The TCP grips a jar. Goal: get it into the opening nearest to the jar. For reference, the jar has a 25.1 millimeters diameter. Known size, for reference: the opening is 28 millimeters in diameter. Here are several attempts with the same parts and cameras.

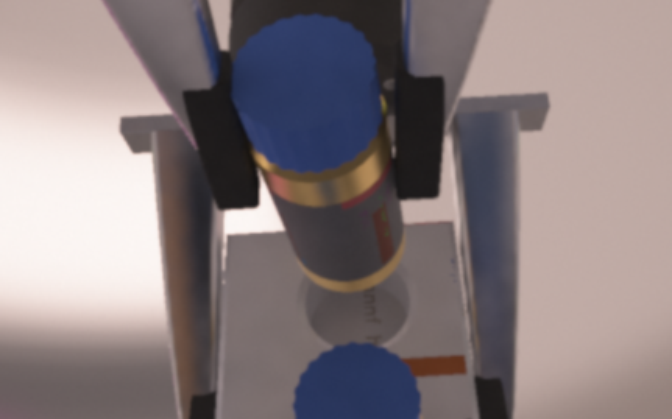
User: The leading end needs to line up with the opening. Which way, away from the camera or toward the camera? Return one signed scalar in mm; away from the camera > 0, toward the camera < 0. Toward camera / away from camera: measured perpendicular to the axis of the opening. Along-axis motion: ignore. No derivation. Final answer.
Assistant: +2
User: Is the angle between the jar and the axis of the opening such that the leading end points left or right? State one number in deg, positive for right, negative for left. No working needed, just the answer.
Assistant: +5
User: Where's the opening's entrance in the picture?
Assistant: [357, 298]

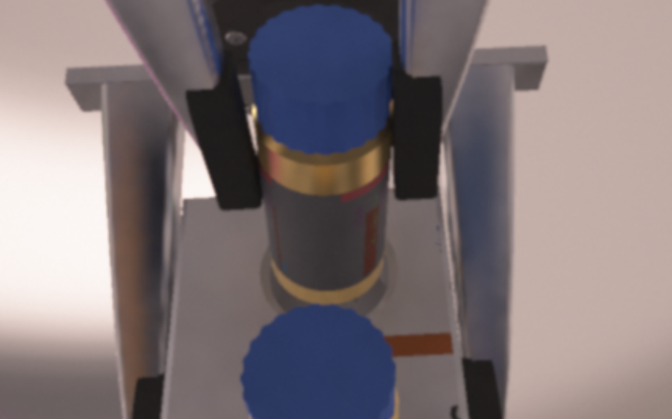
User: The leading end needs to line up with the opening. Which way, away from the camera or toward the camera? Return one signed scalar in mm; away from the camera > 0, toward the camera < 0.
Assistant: 0
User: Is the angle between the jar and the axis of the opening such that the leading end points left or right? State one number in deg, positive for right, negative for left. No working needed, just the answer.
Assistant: -3
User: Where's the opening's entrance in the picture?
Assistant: [329, 269]

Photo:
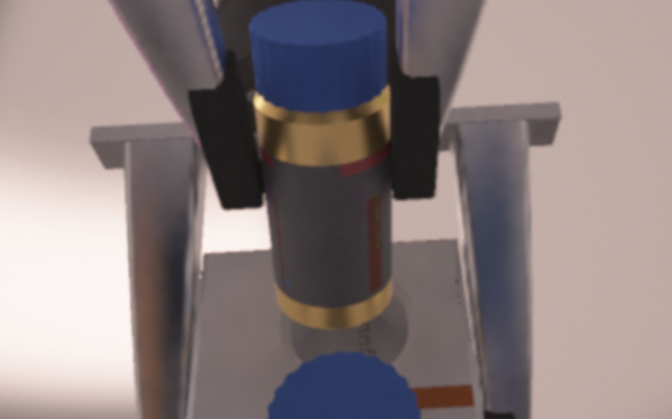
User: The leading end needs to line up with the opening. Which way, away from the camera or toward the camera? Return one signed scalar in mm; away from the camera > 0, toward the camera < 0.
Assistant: +1
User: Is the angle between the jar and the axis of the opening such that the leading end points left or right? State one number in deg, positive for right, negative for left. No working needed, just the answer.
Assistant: -2
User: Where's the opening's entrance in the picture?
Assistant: [348, 322]

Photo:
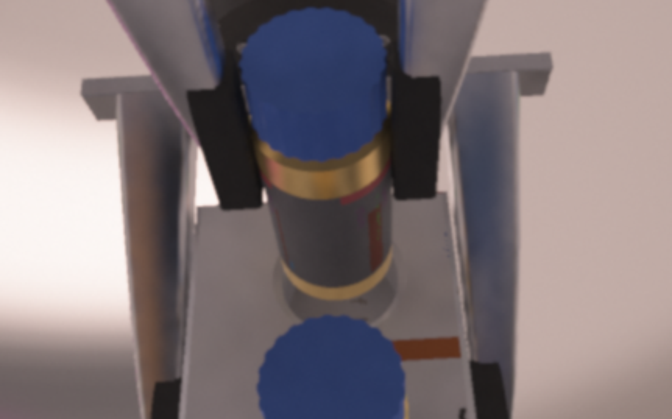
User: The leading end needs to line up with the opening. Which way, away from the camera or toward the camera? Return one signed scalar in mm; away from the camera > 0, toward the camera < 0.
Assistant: 0
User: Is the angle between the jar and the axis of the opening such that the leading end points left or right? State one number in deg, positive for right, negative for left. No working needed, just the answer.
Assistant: 0
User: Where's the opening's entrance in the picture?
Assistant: [339, 275]
